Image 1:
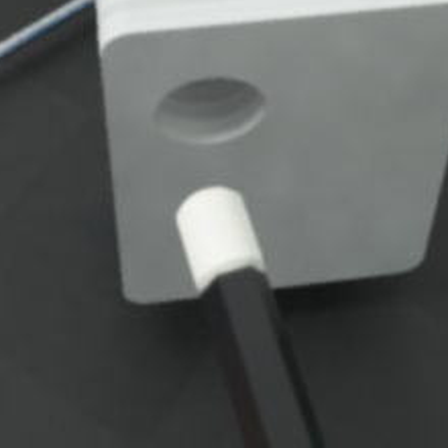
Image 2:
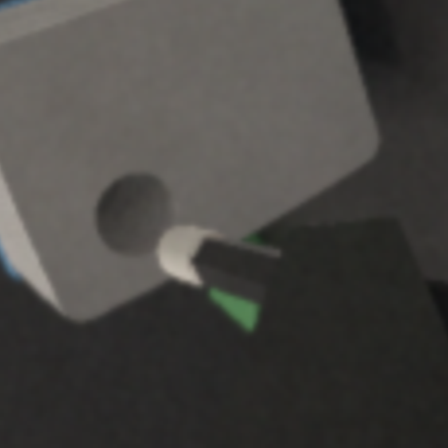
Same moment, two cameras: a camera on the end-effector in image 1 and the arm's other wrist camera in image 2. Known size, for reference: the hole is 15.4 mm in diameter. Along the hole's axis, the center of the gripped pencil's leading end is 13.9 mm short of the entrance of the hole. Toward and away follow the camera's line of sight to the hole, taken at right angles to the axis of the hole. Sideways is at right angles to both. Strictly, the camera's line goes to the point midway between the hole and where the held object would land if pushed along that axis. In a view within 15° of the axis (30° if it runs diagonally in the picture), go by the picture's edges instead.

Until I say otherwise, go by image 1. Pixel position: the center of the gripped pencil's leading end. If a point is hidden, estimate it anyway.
x=207, y=202
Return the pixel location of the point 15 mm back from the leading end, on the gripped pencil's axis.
x=242, y=311
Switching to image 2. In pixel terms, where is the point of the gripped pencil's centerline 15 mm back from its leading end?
x=229, y=265
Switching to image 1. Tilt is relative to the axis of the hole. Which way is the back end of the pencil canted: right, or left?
It's canted right.
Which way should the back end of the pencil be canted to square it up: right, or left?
It should be canted left.
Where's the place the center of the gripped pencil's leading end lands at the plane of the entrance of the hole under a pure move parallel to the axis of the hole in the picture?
x=195, y=111
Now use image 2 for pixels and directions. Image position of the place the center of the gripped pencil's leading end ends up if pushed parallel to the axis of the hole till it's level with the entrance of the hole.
x=138, y=225
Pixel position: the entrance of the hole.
x=137, y=215
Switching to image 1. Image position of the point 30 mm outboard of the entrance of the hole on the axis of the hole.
x=239, y=324
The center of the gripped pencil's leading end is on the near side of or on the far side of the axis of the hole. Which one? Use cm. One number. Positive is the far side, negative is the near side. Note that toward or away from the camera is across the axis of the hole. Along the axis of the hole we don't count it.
-0.1
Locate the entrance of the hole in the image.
x=210, y=111
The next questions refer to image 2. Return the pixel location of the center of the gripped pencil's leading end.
x=181, y=250
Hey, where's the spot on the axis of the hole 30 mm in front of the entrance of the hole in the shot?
x=238, y=269
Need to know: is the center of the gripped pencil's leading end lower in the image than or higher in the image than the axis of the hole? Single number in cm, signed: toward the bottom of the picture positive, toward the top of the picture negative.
0.2
